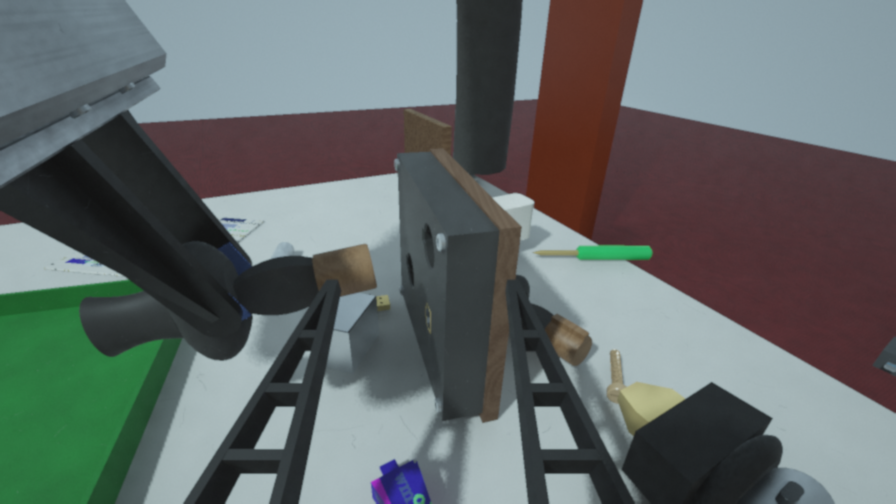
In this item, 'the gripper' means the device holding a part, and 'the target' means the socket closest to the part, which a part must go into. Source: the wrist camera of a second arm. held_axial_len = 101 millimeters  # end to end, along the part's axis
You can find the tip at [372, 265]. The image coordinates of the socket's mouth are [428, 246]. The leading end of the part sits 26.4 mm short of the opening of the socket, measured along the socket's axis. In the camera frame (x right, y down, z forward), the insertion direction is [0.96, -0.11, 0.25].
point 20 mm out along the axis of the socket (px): [384, 251]
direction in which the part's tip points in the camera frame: [0.95, -0.22, 0.20]
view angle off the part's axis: 89°
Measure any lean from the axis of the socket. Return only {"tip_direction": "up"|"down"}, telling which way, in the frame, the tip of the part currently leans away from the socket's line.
{"tip_direction": "up"}
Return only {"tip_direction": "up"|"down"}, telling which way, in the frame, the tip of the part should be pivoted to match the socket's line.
{"tip_direction": "down"}
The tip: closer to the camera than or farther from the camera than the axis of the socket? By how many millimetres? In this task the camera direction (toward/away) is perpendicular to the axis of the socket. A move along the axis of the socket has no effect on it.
Hard to tell from this view: somewhere between 12.0 mm closer and 2.0 mm closer. A closer look or another angle would help.
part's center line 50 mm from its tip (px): [247, 294]
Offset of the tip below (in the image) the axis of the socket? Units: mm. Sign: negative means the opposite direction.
5.4
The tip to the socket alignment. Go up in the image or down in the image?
up
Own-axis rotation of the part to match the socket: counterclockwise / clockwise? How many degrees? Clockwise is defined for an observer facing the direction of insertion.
counterclockwise, 2°
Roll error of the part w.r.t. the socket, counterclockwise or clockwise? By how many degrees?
clockwise, 2°
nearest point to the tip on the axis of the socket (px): [369, 253]
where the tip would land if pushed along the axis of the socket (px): [433, 258]
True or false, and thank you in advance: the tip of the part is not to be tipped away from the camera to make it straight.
False
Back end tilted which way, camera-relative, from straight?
Away from the camera.
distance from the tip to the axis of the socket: 9.0 mm
